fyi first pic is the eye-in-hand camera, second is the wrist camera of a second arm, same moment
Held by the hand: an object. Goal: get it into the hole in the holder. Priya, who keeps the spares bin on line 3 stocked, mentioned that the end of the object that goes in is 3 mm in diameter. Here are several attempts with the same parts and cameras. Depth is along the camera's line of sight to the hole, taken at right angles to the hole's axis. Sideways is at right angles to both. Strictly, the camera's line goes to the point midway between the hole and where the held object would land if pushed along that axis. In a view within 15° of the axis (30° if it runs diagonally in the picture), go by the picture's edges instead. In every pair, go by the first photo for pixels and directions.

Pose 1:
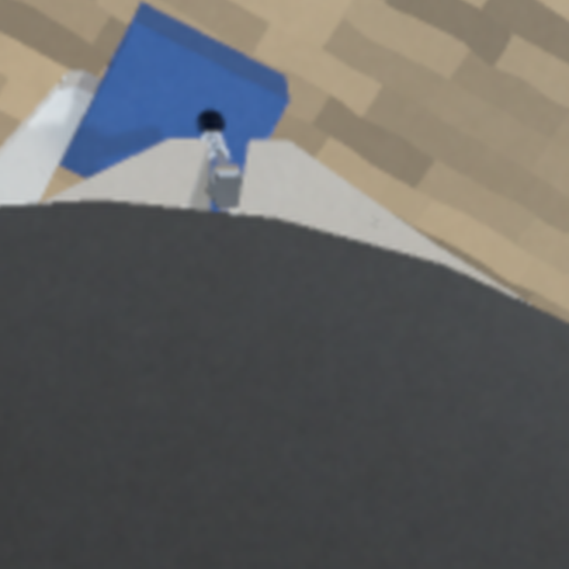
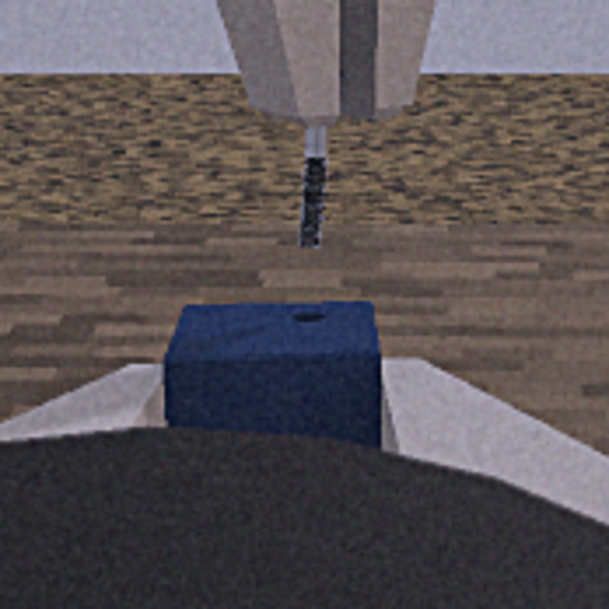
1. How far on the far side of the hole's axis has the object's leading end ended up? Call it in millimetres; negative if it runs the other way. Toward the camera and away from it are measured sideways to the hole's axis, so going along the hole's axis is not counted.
0.0
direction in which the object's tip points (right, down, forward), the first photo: [-0.13, -0.22, 0.97]

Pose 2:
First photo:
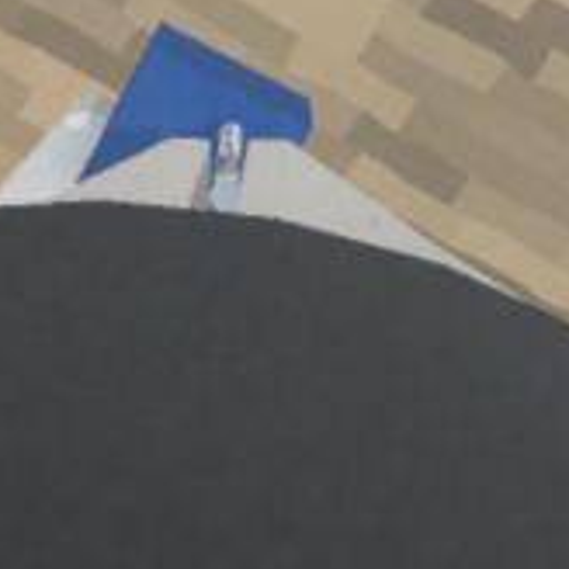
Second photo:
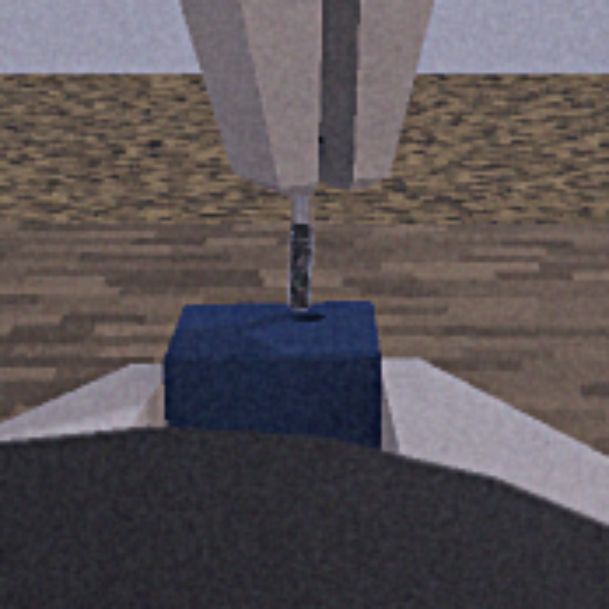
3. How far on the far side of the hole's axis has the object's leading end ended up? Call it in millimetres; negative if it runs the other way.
-2.7
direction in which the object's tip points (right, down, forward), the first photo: [0.00, -0.30, 0.95]

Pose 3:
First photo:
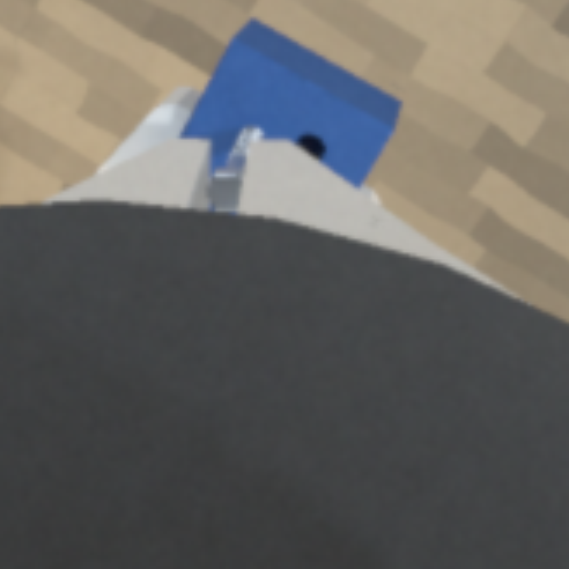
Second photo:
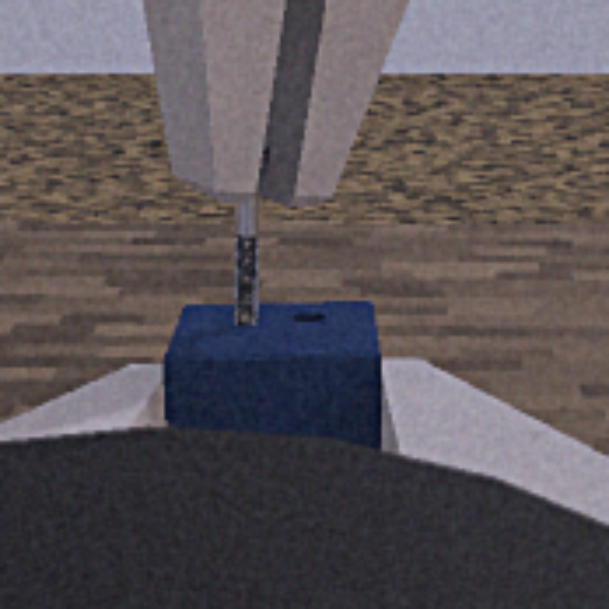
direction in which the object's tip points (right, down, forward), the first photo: [0.15, -0.27, 0.95]
